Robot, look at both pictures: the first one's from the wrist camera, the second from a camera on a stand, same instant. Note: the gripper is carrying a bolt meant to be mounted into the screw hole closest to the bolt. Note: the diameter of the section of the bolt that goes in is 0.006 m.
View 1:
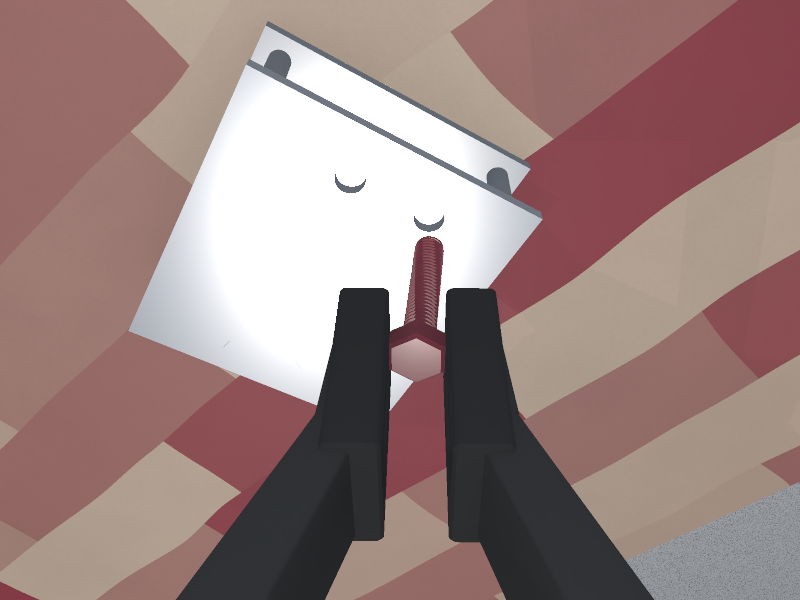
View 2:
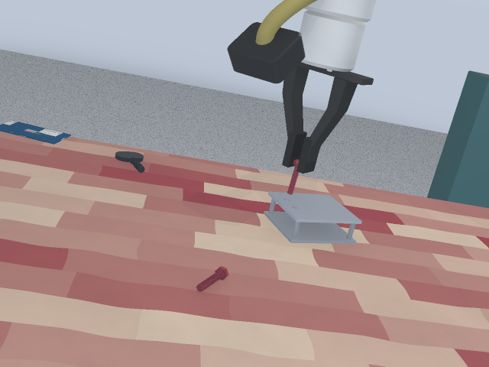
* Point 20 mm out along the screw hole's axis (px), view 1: (430, 275)
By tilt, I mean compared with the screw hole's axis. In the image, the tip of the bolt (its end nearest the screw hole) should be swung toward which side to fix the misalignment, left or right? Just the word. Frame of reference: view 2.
right
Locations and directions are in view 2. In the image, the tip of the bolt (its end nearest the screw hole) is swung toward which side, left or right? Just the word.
left
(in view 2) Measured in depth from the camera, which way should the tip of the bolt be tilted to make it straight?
Toward the camera
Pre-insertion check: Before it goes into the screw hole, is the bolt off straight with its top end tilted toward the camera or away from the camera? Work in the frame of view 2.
Its top end is tilted 4° toward the camera.
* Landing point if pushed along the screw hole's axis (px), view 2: (288, 199)
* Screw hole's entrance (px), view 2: (286, 199)
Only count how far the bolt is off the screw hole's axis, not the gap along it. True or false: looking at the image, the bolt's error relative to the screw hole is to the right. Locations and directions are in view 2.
True
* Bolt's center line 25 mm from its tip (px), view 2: (296, 170)
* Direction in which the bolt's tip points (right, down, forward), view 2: [-0.23, 0.89, 0.39]
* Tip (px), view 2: (289, 193)
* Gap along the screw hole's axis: 6.8 mm
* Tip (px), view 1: (429, 247)
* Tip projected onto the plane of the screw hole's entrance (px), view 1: (429, 229)
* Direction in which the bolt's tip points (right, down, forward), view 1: [0.09, -0.58, 0.81]
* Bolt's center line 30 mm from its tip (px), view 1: (418, 340)
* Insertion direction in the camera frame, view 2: [-0.20, 0.92, 0.32]
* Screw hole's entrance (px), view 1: (429, 218)
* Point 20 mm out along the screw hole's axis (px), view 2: (291, 181)
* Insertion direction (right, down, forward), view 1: [0.02, -0.61, 0.79]
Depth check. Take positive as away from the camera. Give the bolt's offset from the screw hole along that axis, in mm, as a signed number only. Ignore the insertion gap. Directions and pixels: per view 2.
+2.3
